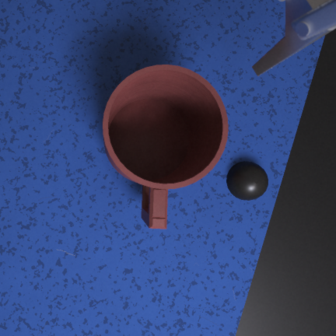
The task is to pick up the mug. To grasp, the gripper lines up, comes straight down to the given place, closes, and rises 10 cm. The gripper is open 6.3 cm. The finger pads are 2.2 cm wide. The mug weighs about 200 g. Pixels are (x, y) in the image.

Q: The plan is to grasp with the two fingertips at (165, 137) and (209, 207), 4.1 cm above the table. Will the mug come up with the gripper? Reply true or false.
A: true
